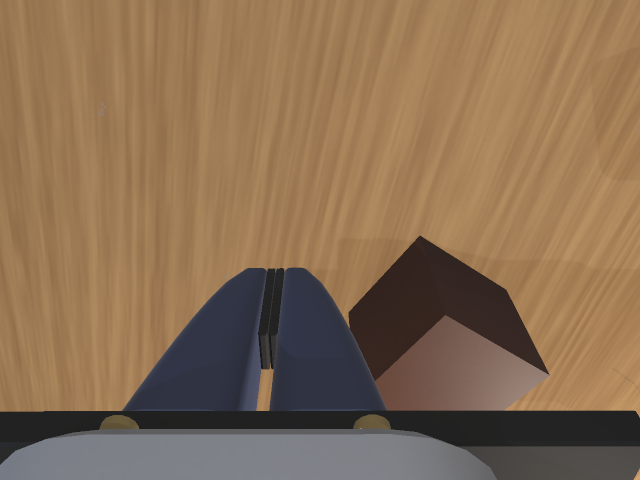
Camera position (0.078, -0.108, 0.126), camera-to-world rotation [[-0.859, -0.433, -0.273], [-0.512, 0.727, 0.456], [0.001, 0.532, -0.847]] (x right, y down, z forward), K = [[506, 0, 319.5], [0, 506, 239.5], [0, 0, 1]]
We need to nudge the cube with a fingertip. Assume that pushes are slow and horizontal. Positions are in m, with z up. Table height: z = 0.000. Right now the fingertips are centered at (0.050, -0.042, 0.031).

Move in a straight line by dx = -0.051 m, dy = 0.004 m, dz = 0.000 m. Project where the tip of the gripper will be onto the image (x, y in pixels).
(440, 373)

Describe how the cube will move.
It slides along with almost no turn.

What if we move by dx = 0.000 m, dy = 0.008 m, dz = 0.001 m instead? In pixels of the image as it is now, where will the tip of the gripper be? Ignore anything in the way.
(261, 309)

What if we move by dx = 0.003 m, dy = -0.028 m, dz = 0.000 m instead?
(328, 186)

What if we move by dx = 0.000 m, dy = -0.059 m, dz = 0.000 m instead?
(433, 58)
